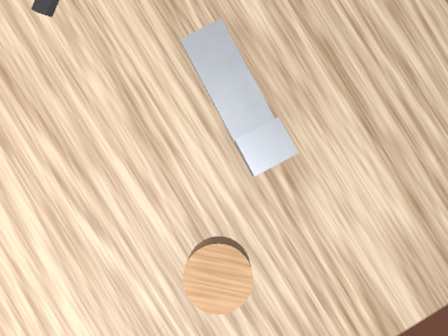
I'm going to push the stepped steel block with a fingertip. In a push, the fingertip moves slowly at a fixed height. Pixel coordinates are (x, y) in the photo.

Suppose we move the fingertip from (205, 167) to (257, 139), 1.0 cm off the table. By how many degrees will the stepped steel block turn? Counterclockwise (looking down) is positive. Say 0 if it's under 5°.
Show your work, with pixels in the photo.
In the photo, it goes mostly right.
The center of mass is at (246, 114).
The push's line passes below the center of mass.
Pushing right, below the center of mass, turns it counterclockwise.
Answer: 22
